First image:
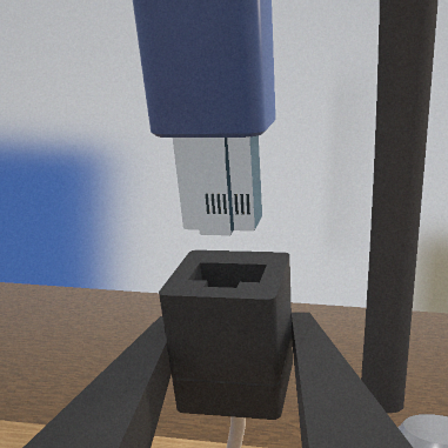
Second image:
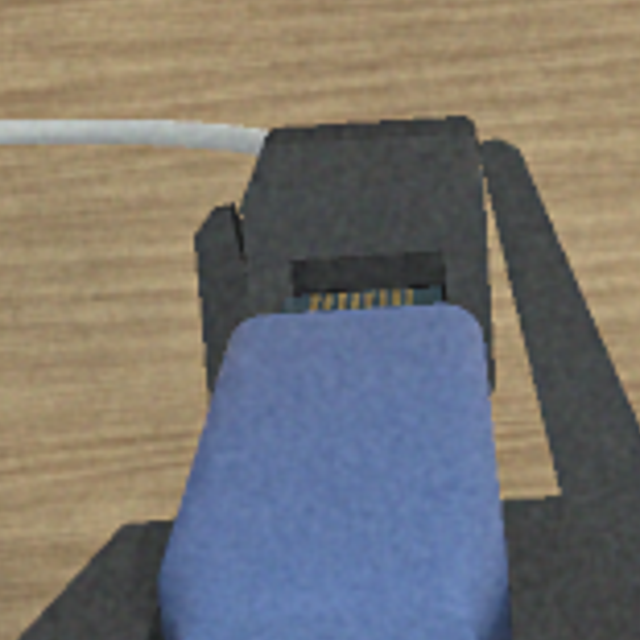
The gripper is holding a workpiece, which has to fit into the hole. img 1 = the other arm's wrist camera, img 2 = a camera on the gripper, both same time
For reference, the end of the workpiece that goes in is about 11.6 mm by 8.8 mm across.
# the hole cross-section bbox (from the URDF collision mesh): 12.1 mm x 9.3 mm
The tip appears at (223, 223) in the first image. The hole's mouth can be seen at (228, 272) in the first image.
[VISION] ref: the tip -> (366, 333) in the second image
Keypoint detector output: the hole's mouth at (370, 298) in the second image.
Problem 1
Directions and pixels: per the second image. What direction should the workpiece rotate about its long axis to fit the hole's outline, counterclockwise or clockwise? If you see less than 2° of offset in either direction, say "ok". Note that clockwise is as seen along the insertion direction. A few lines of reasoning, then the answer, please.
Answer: Across its tip, its midline runs from (289, 338) to (444, 328)
Matched to the hole, that would run from (289, 338) to (444, 328)
So it's rolled about 0°
Final answer: ok

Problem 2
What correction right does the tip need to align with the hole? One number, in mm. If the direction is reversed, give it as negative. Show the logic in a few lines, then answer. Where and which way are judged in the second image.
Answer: Tip at (366, 333), hole at (370, 298)
Gap along the axis ≈ 8.7 mm
Pushed straight in, it lands at (369, 298)
Its miss has a component of 0.5 px left
Scale that way ≈ 12.68 px/mm
Offset = 0.5 / 12.68 = 0.0 mm
Final answer: 0.0

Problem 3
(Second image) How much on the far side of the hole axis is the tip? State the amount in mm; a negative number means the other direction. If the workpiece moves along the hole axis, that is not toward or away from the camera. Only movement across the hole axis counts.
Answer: 0.0
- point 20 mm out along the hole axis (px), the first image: (218, 154)
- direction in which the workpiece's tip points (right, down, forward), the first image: [0.03, 0.89, 0.45]
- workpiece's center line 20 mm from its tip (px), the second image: (358, 430)
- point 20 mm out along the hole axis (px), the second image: (362, 384)
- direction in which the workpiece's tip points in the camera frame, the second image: [-0.02, -0.36, 0.93]
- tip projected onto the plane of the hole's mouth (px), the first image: (228, 272)
